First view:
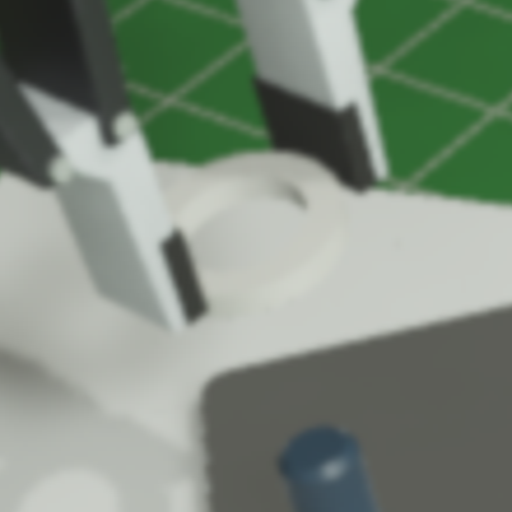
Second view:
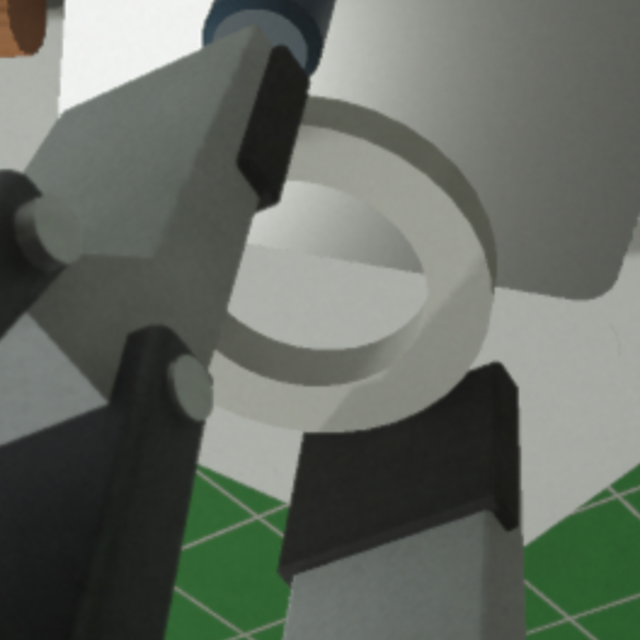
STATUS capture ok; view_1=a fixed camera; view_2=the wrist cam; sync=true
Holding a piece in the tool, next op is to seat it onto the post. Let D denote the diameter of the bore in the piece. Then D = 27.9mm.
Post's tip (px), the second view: [259, 50]

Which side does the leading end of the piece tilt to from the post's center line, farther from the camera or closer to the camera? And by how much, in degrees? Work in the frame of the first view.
Farther, 5°

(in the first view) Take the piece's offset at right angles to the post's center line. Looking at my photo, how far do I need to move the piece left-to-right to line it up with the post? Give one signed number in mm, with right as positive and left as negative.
+0.7 mm

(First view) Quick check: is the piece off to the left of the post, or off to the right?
It's off to the left.

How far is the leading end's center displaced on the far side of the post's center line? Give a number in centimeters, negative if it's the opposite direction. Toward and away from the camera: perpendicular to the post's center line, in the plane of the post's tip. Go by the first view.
1.34

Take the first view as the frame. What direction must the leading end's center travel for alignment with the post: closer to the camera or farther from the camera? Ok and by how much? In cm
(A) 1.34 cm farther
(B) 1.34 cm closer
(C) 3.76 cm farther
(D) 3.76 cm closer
B
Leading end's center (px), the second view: [312, 253]
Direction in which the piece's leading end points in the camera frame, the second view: [0.08, -0.46, 0.88]
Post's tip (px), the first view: [315, 447]
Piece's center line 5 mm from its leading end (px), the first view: [241, 227]

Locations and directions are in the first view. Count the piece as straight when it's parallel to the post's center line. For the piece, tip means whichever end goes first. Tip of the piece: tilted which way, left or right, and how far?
2° to the right

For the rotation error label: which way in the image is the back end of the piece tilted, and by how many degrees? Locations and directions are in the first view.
Left, 2°
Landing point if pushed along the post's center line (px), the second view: [355, 55]
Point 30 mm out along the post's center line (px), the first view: [280, 336]
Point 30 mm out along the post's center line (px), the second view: [217, 175]
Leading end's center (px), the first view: [248, 245]
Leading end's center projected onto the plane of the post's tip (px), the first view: [300, 410]
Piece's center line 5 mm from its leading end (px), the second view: [303, 280]
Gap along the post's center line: 4.38 cm
